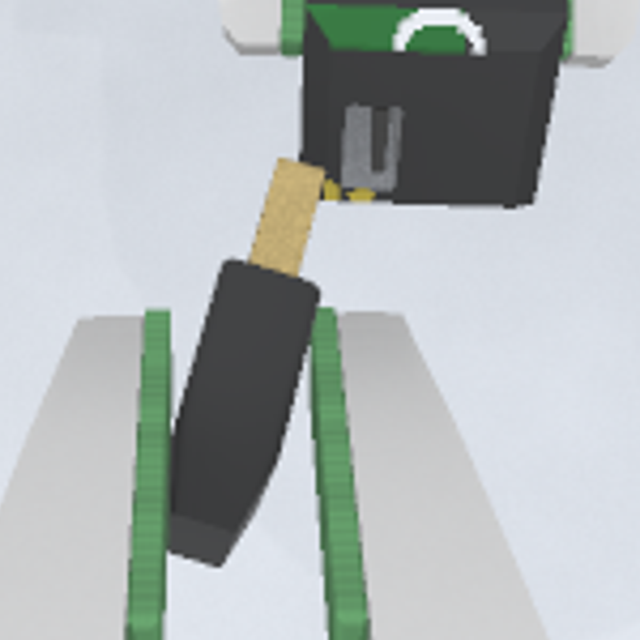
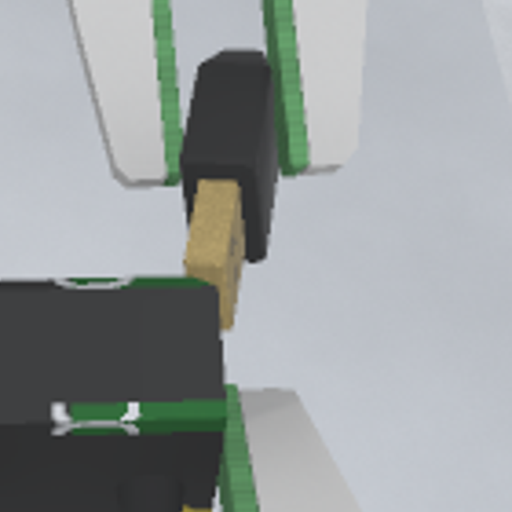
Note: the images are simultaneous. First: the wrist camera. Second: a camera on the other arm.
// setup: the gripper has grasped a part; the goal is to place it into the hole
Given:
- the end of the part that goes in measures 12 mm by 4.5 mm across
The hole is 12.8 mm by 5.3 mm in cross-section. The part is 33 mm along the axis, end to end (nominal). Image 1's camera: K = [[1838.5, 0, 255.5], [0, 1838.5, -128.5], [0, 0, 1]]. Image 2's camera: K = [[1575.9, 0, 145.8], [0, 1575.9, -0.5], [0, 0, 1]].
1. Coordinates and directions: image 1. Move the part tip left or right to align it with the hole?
Right
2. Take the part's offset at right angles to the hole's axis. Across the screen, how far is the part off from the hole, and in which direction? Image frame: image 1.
7 mm to the left
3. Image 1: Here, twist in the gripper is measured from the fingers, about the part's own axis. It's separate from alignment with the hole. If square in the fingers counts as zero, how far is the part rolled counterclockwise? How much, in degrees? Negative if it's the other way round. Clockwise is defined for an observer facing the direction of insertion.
-7
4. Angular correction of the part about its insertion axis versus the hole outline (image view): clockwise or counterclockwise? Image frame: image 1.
counterclockwise
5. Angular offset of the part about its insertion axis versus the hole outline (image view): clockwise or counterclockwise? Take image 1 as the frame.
clockwise
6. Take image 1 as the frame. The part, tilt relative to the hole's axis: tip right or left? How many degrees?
Right, 12°
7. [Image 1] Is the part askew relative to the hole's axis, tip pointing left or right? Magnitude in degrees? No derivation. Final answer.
Right, 12°
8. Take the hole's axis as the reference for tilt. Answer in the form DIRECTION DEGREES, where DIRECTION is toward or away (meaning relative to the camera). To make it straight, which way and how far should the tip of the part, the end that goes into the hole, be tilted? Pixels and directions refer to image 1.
away 9
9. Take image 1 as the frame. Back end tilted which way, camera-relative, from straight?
Away from the camera.
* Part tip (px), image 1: (293, 190)
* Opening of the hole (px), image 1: (371, 148)
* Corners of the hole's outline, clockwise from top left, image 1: (346, 105), (403, 107), (395, 189), (340, 187)
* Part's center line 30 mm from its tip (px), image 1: (207, 502)
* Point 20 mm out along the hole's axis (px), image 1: (371, 331)
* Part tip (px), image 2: (208, 298)
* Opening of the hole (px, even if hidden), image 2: (143, 342)
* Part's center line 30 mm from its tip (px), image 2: (242, 101)
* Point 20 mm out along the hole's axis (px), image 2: (137, 181)
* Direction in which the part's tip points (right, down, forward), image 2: [-0.17, 0.67, -0.72]
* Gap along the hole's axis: 5 mm
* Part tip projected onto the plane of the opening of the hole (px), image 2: (211, 341)
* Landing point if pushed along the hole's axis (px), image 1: (295, 146)
